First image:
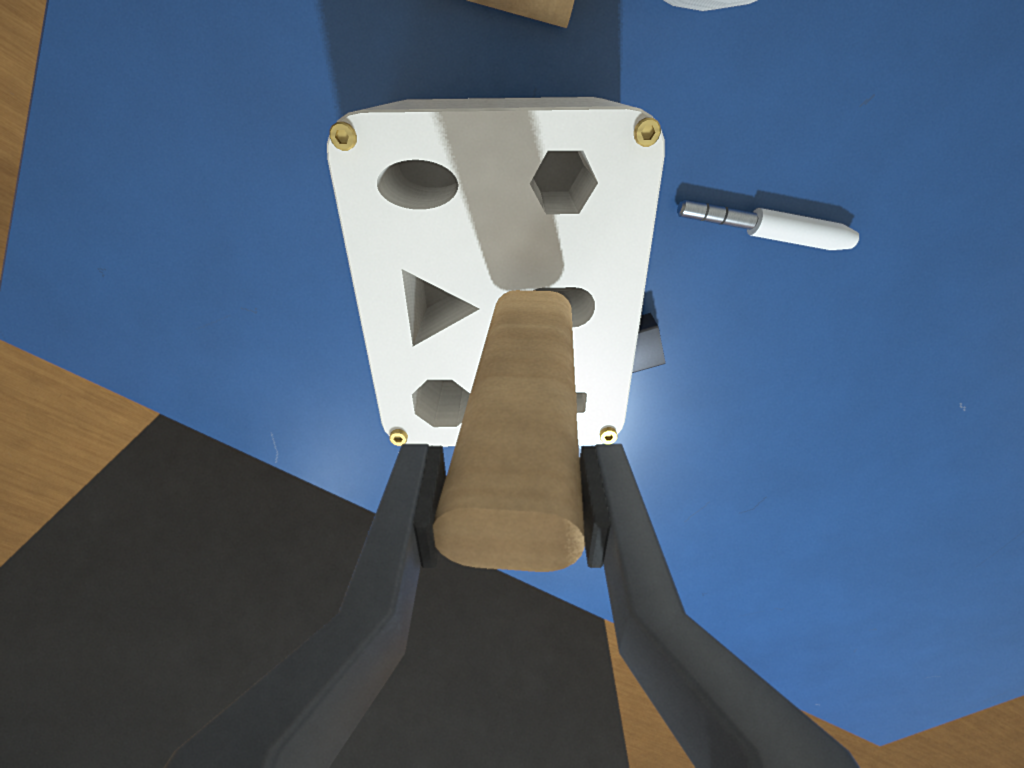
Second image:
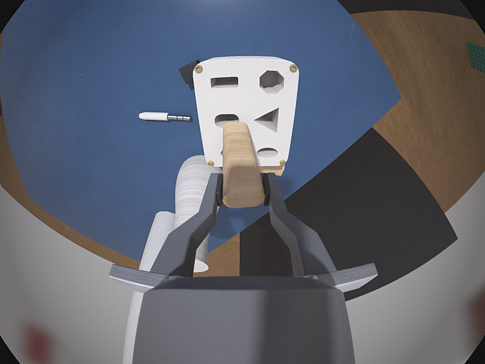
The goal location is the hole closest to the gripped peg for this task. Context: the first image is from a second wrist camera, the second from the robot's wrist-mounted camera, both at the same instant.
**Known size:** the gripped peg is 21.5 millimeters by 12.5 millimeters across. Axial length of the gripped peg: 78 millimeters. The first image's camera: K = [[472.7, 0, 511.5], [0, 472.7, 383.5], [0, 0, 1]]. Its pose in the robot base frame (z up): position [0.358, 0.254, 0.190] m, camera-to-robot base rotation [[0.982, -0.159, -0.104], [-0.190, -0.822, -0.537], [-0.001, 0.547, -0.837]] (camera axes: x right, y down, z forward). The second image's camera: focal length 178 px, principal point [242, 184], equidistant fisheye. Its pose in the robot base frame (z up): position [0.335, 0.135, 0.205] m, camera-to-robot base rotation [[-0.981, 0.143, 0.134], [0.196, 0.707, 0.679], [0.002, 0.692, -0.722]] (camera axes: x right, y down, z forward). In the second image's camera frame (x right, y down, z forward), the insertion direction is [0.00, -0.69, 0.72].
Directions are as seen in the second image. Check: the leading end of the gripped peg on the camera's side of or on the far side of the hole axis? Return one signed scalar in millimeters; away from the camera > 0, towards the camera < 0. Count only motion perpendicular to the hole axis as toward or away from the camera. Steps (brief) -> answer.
The second image: tip at [235, 128], hole at [226, 120]
The first image: tip at [532, 311], hole at [558, 308]
Let g be the gap along the axis, d the offset away from the second image's camera, and s the offset to the right in the second image
s ≈ 8.4 mm
In the second image it looks 5.3 mm out along the axis: 0.4 g + 0.91 d - 0.06 s = 5.3
In the first image it looks -0.4 mm out along the axis: 0.42 g - 0.84 d - 0.34 s = -0.4
Solving: g = 9.9 mm, d = 2.0 mm
Answer: 2.0

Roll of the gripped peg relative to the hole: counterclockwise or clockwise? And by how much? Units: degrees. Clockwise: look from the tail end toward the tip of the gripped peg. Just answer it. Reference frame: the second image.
Clockwise, 1°

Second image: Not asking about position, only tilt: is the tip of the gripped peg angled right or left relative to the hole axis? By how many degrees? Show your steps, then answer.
Tip at [235, 128]
50 mm back along its center line: [240, 164]
If it were straight, that would be at [233, 164]
The difference has a component of 6.8 px right
At about 1.62 px/mm, that's 6.8 / 1.62 = 4.2 mm
Its tail end leans asin(4.2 / 50) = 5° that way, so its tip points left
Answer: Left, 5°

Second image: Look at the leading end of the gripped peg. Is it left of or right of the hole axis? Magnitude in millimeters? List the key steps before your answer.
Tip at [235, 128], hole at [226, 120]
Gap along the axis ≈ 10.0 mm
Pushed straight in, it lands at [235, 124]
Its miss has a component of 9.5 px right
Scale that way ≈ 1.13 px/mm
Offset = 9.5 / 1.13 = 8.4 mm
Answer: Right, 8.4 mm
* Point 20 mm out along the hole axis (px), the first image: [564, 339]
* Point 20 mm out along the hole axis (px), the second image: [224, 130]
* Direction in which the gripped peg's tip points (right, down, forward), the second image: [-0.08, -0.70, 0.71]
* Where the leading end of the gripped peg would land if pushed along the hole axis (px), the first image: [531, 297]

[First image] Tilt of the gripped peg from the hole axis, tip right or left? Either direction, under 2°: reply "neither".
Right

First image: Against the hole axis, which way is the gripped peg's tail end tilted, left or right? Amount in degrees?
Left, 5°
